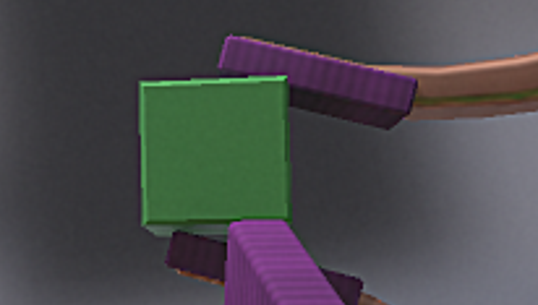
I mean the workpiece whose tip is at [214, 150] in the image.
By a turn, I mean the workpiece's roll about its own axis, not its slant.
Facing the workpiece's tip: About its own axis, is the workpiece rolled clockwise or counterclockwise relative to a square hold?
Counterclockwise
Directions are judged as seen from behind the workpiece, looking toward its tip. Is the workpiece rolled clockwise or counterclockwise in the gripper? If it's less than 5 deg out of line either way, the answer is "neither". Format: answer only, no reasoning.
Clockwise
